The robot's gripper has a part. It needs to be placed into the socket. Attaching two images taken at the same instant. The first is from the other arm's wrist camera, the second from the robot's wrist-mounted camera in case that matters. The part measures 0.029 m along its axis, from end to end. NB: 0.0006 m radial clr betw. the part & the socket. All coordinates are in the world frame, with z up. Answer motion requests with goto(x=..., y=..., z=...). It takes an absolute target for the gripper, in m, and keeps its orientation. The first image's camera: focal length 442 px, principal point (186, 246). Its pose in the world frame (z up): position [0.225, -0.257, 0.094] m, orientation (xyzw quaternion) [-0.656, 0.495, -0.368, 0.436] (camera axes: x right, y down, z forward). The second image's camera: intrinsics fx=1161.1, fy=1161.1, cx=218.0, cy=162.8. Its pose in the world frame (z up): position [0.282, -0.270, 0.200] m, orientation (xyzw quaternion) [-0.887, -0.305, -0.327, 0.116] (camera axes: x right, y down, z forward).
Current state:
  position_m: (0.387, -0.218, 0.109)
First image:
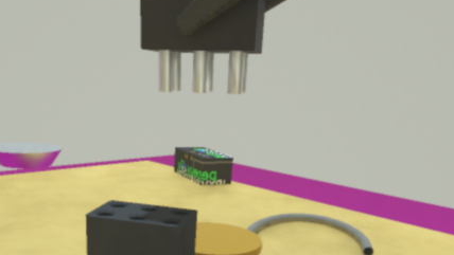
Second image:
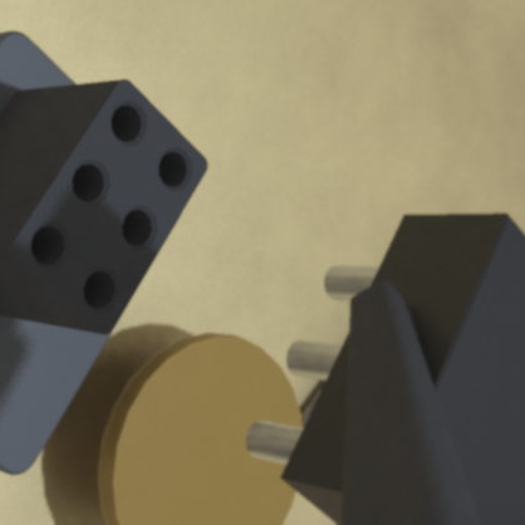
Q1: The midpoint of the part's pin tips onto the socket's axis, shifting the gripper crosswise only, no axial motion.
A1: goto(x=0.369, y=-0.203, z=0.109)
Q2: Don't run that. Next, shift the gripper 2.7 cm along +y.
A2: goto(x=0.387, y=-0.191, z=0.109)
